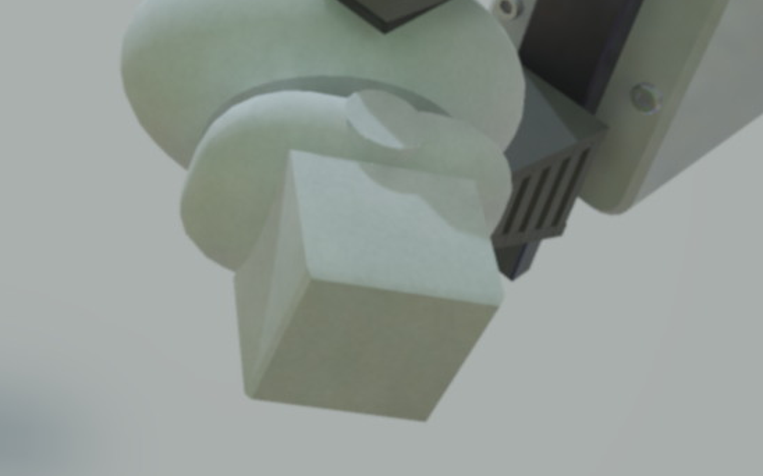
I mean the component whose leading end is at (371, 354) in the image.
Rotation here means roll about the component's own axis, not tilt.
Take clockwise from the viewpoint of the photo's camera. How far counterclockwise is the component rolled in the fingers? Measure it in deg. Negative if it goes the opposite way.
-8
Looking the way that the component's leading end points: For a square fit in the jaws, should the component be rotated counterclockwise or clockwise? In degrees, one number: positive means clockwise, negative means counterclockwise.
8
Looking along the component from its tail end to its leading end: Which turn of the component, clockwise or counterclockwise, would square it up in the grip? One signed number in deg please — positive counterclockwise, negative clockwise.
-8
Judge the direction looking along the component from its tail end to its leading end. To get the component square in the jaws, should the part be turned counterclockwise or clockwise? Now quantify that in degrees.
clockwise, 8 degrees
